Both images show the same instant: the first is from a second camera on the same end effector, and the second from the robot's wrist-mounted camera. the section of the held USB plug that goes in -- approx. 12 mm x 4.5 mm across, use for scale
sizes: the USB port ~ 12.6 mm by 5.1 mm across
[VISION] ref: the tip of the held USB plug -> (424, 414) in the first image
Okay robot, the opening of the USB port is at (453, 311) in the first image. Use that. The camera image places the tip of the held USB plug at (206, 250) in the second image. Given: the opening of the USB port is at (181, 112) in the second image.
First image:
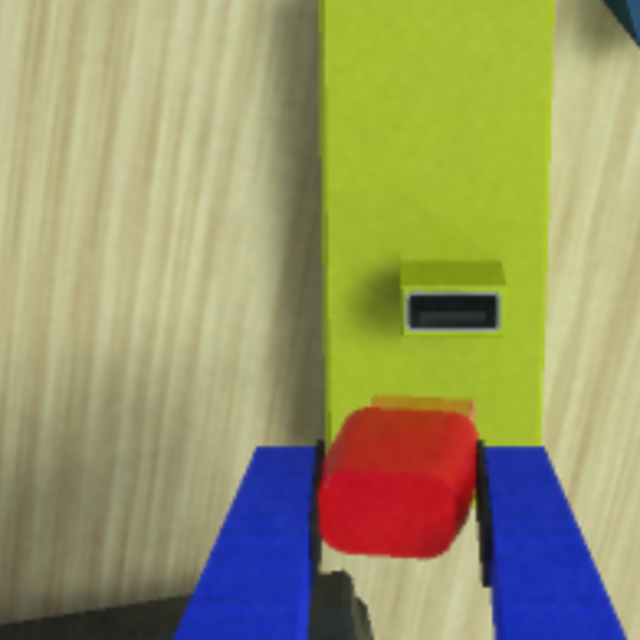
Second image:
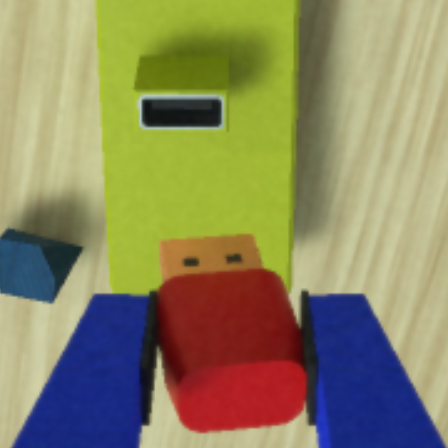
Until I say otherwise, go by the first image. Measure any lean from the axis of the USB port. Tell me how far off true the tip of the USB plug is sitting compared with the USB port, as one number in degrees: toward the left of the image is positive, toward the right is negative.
-8°
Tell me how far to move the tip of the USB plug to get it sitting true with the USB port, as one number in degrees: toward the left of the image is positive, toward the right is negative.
8°
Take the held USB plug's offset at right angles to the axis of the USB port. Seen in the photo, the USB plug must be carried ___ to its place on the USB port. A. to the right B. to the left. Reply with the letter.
A
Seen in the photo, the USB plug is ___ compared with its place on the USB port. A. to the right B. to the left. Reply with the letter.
B
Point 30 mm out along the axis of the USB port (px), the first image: (461, 382)
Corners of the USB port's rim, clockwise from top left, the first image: (409, 294), (497, 294), (496, 328), (409, 328)
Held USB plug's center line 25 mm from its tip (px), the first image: (392, 498)
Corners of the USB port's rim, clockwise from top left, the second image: (141, 97), (220, 97), (221, 126), (142, 126)
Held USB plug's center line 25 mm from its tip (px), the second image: (236, 373)
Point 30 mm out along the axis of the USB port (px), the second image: (173, 207)
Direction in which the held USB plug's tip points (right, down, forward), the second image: [-0.15, -0.31, 0.94]
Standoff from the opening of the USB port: 41 mm
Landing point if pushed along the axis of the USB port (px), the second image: (211, 111)
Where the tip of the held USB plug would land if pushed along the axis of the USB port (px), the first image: (420, 312)
